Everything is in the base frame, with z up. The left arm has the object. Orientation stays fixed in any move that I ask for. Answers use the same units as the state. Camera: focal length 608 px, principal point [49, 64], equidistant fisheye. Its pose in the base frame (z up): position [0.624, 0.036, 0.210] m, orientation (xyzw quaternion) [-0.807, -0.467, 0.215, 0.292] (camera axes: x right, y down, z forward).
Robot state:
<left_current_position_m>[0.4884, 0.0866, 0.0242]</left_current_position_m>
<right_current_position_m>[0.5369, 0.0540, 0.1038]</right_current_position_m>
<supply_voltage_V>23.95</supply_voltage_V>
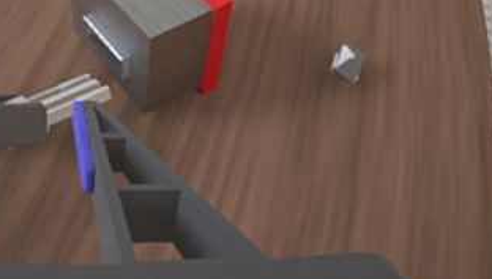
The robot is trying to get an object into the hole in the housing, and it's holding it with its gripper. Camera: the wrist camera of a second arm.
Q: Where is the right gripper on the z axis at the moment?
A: 0.1038 m
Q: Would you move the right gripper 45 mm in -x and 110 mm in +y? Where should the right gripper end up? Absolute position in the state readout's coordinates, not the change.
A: [0.4919, 0.1640, 0.1038]
